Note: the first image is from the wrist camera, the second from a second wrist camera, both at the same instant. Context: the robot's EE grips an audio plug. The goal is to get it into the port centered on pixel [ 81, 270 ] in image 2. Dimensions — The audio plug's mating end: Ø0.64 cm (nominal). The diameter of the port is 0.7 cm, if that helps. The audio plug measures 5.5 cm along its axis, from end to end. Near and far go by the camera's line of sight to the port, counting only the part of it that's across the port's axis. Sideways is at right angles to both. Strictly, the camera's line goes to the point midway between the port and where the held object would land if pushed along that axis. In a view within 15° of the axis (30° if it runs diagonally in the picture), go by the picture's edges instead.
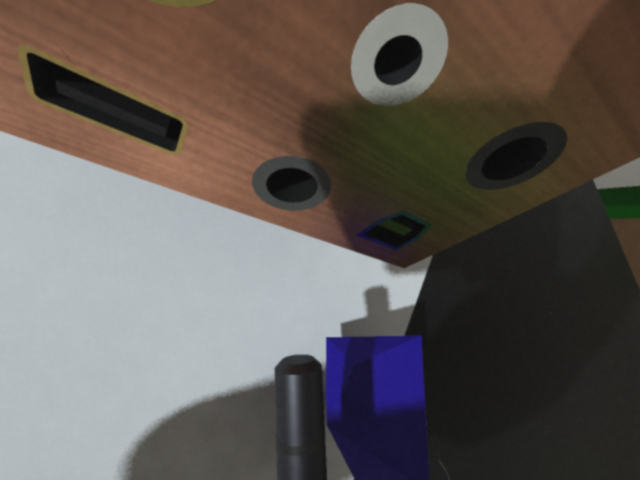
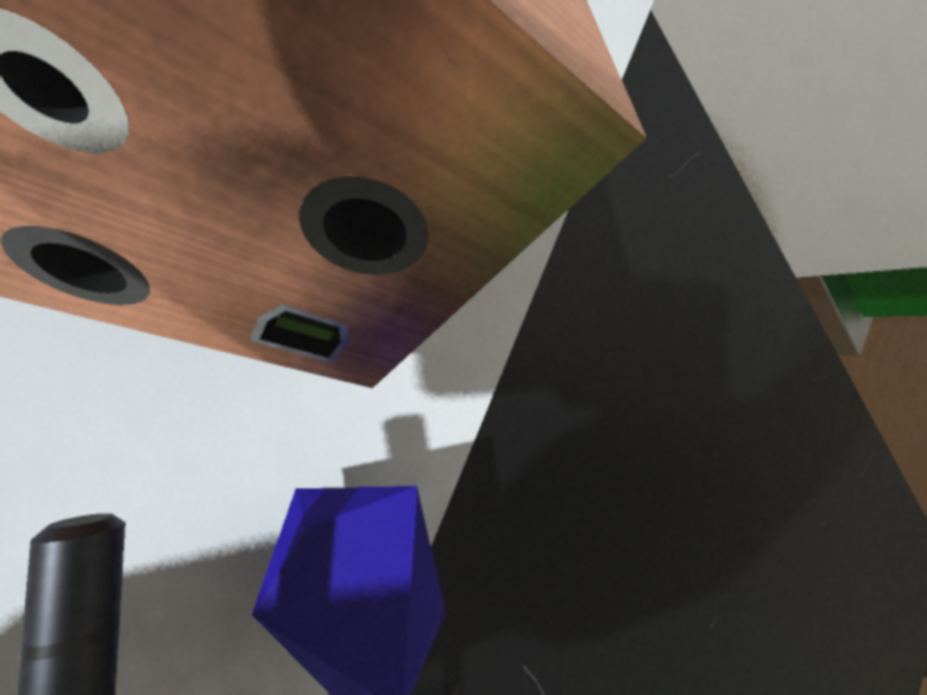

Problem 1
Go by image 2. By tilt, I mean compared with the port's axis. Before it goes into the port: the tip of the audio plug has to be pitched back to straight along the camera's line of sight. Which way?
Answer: Away from the lens
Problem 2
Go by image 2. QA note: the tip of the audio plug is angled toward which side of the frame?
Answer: Left
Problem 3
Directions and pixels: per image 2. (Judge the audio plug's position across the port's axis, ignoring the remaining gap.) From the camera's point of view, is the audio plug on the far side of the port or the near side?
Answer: The far side
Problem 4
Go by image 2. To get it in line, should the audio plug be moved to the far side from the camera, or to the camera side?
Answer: To the camera side, 7.4 mm.
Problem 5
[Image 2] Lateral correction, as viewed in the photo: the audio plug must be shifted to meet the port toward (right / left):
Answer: Left
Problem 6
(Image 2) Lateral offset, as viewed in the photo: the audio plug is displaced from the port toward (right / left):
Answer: Right
